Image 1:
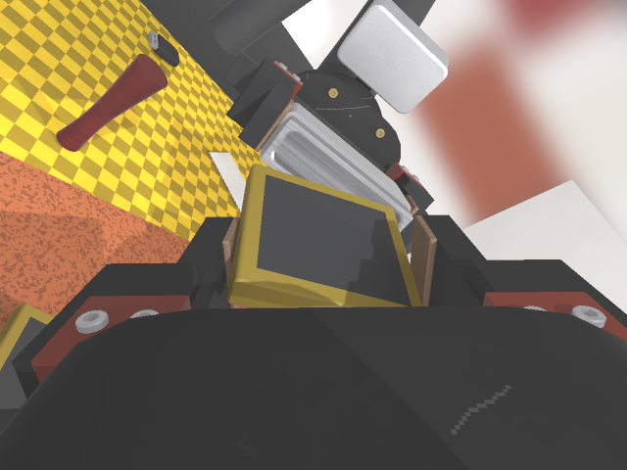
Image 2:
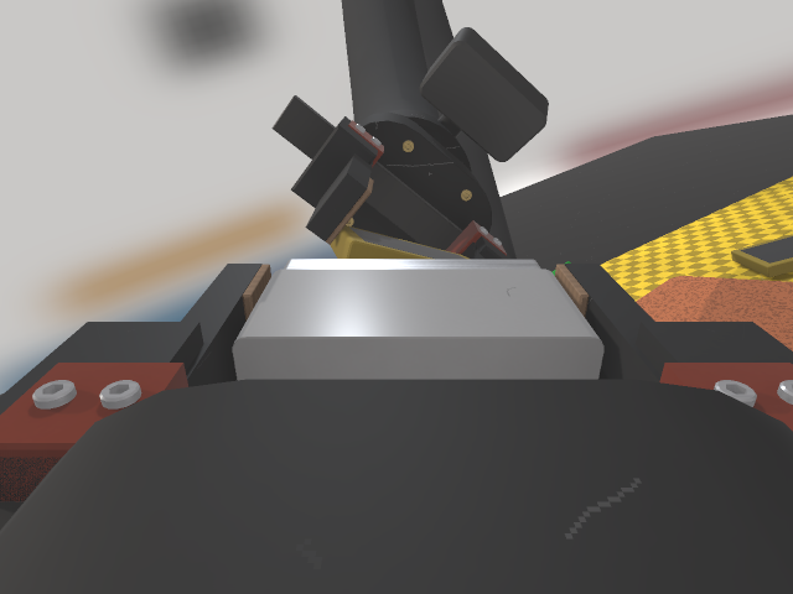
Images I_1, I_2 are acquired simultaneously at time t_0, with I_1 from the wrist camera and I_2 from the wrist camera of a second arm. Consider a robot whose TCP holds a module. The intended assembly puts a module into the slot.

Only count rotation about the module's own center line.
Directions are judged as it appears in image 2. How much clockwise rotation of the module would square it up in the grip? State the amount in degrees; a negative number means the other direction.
+22.7
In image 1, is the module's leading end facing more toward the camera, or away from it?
away
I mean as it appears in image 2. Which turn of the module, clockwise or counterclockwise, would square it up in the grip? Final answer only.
clockwise
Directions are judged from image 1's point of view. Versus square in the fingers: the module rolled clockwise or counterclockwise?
clockwise
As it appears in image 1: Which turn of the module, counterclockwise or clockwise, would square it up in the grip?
counterclockwise
